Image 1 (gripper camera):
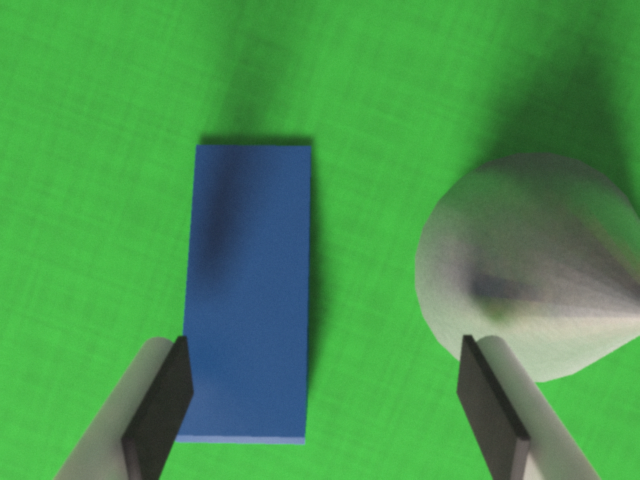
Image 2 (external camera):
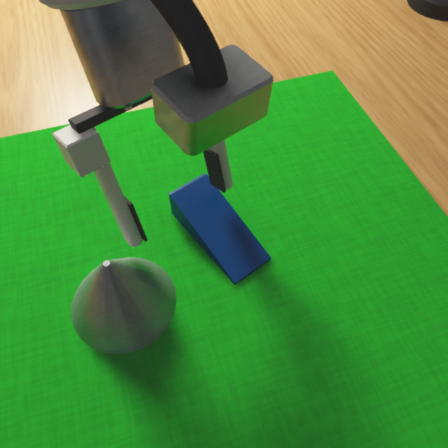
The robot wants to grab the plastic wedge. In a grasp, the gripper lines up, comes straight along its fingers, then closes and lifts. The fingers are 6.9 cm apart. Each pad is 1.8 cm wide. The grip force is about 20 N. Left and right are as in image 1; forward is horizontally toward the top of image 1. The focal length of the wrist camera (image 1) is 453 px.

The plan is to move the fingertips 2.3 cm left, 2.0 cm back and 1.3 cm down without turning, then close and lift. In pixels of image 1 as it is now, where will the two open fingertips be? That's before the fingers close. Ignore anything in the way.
(125, 415) and (362, 415)

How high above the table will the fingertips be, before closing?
2.3 cm

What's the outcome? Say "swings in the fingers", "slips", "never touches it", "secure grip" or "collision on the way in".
secure grip

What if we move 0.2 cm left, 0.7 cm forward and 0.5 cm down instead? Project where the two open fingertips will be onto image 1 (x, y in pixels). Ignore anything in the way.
(190, 334) and (447, 332)

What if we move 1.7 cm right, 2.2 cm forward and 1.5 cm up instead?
(243, 293) and (557, 292)

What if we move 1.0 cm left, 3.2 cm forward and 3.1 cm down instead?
(185, 232) and (400, 230)
